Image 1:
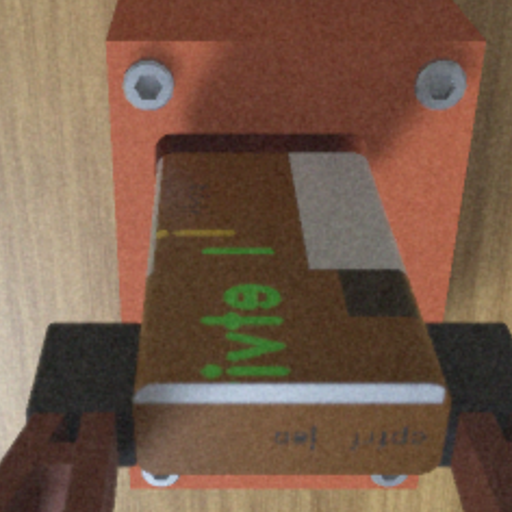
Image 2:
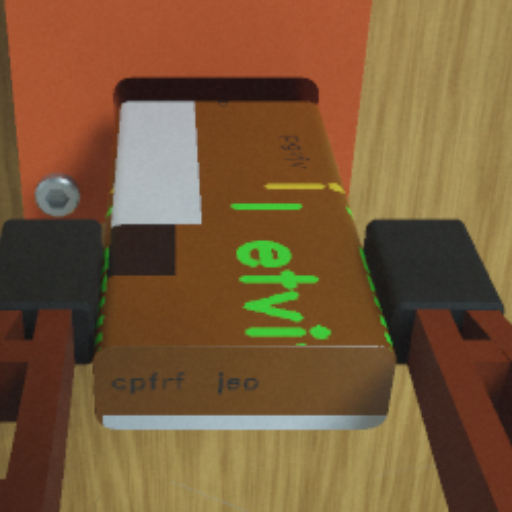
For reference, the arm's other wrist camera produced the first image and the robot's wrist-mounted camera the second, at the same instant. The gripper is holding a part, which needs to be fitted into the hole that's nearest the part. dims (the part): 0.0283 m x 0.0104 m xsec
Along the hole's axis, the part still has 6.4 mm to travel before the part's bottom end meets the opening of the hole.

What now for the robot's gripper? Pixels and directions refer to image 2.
It's lined up and straight, so guide it straight in.
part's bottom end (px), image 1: (262, 189)
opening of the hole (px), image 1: (259, 172)
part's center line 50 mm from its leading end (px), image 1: (287, 407)
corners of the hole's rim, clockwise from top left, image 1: (154, 133), (367, 133), (360, 210), (156, 210)
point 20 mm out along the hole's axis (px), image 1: (267, 235)
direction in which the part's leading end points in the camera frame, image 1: [0.00, -0.56, 0.83]
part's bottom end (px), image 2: (217, 135)
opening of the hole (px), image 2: (215, 114)
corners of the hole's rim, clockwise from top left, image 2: (112, 77), (320, 77), (313, 150), (114, 150)
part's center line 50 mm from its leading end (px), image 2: (240, 364)
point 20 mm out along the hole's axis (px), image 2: (222, 182)
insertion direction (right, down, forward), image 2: [0.00, -0.55, 0.83]
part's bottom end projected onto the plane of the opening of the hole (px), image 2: (215, 116)
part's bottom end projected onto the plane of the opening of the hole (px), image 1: (260, 171)
